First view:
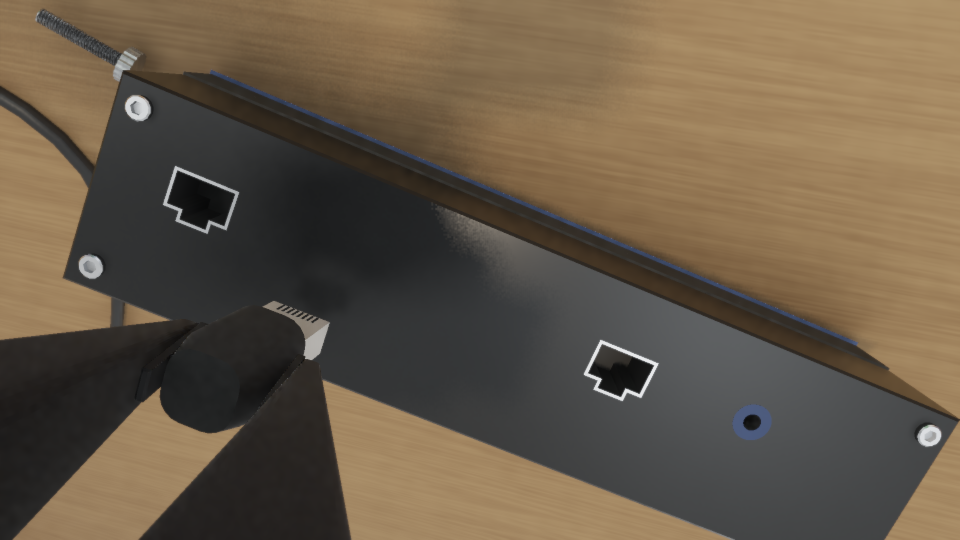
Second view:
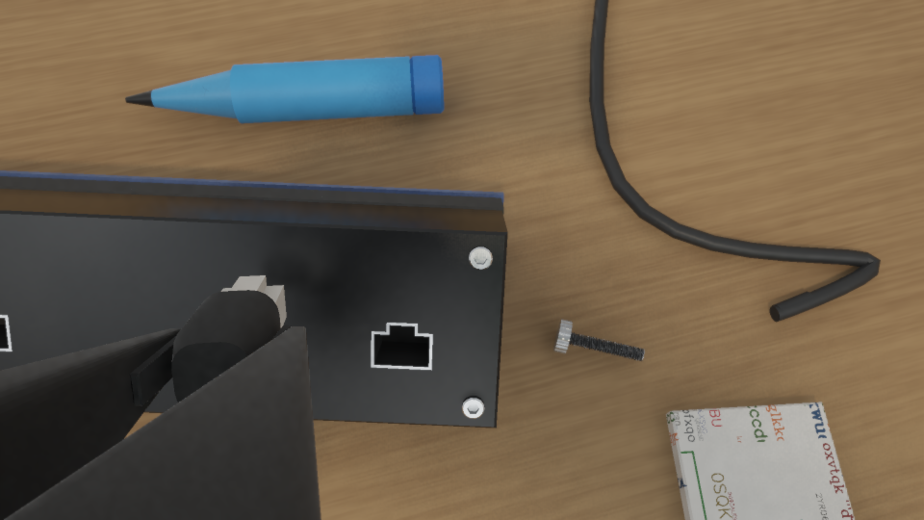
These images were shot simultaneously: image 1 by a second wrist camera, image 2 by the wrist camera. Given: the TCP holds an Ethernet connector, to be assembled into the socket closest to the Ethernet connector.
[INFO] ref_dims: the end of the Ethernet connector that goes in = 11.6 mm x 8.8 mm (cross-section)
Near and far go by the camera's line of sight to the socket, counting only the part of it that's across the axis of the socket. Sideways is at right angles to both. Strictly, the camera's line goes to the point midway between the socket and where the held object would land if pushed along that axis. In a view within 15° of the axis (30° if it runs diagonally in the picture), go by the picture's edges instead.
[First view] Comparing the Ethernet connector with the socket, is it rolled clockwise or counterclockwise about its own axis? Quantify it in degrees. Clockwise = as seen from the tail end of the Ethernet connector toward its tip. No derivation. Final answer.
counterclockwise, 4°
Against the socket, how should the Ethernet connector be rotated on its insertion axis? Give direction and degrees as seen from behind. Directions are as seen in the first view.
Clockwise 4°
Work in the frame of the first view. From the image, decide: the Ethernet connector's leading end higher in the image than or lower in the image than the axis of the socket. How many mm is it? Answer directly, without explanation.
lower, 23.2 mm
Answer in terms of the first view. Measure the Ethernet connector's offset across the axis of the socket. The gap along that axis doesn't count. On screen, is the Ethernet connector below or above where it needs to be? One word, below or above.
below
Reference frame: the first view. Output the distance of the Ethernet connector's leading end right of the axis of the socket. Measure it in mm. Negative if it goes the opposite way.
+20.9
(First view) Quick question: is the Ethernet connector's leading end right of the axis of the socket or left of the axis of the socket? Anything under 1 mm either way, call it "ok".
right
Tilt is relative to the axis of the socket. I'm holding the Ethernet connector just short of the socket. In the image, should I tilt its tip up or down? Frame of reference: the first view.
Up
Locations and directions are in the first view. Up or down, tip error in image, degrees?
Down 4°
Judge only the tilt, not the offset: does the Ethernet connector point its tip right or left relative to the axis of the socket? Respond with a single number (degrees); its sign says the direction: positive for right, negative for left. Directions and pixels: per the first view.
+7
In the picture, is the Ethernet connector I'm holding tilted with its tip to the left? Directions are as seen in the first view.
No
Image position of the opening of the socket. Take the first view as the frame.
[201, 198]
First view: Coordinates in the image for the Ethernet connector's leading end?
[297, 326]
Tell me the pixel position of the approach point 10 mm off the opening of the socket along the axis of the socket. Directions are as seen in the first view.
[180, 205]
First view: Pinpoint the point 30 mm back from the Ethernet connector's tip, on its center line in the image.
[222, 376]
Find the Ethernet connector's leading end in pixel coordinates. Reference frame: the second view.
[255, 302]
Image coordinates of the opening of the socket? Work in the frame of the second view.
[401, 350]
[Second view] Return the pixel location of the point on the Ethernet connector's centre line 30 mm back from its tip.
[222, 361]
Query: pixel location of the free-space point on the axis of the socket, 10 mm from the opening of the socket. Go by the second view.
[396, 368]
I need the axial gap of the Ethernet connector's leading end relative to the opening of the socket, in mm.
11.3 mm
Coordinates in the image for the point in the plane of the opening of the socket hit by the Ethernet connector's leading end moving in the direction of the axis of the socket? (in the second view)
[271, 286]
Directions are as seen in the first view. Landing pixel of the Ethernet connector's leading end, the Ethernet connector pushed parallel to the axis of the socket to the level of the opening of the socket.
[311, 309]
